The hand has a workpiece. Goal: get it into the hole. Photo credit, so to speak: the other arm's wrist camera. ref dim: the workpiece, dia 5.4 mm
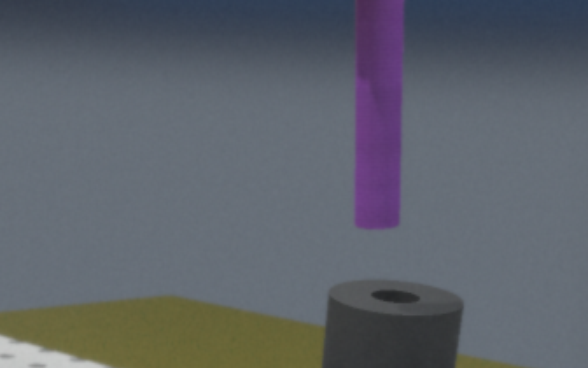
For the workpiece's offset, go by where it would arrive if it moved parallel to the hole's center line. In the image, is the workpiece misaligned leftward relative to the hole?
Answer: Yes
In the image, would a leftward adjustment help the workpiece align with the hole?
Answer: No
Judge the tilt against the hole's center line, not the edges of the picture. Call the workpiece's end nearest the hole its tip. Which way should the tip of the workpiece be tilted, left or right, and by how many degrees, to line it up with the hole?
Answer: Left, 5 degrees
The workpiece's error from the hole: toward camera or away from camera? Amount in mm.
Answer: Toward camera, 7.2 mm.
